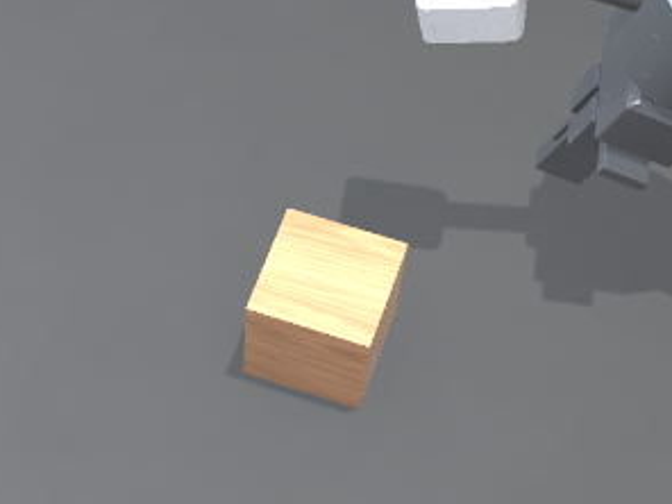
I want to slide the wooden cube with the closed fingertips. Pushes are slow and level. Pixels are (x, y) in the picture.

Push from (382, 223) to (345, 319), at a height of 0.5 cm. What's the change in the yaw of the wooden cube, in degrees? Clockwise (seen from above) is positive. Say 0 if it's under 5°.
23
